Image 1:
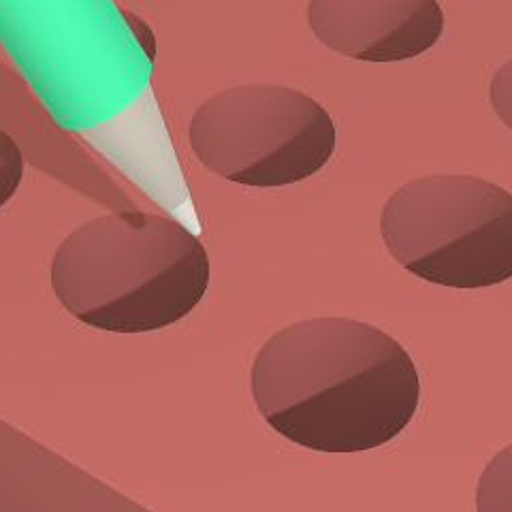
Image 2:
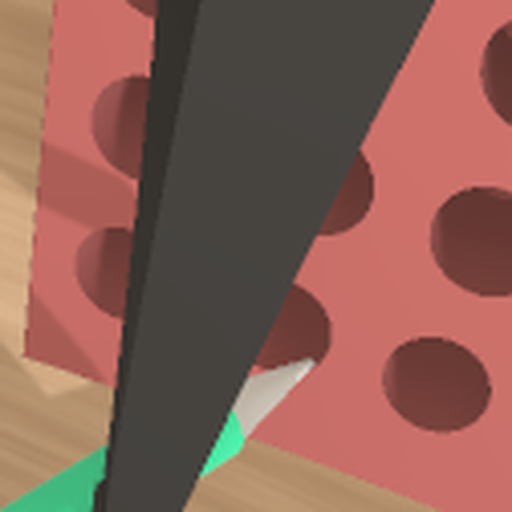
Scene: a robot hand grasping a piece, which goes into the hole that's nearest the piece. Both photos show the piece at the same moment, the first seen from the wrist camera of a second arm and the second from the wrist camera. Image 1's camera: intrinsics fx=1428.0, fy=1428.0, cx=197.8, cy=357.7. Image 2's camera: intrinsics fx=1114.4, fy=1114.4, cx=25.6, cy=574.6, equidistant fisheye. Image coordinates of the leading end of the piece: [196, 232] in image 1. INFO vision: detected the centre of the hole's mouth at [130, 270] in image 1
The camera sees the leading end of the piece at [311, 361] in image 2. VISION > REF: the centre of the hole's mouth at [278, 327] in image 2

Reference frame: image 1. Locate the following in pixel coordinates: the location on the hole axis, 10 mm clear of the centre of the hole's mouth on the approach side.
[127, 207]
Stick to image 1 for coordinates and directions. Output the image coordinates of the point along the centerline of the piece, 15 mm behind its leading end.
[126, 126]
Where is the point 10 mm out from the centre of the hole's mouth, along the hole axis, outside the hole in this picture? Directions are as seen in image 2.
[261, 360]
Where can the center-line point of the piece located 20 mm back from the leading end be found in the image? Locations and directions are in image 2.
[214, 422]
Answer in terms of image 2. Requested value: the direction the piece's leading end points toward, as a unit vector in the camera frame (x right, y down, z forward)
[0.80, -0.52, 0.31]
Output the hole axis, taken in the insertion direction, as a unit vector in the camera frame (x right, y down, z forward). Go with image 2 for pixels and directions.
[0.43, -0.65, 0.62]
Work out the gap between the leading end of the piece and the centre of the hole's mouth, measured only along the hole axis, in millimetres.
9
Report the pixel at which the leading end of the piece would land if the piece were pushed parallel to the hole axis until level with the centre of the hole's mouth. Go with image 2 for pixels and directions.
[325, 332]
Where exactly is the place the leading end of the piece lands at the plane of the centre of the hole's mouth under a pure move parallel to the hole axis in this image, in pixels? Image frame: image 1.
[195, 287]
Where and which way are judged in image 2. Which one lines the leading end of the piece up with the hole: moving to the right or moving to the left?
Left
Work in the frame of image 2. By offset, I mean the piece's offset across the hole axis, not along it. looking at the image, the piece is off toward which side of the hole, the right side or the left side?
the right side
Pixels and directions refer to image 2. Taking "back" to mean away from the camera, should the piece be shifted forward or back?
back
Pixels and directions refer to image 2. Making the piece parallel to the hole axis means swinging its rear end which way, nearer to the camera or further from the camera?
Nearer
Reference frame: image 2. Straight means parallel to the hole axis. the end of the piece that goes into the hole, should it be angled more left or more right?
left
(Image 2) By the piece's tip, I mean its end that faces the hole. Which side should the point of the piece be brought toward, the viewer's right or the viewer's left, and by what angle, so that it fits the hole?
The viewer's left, 25°
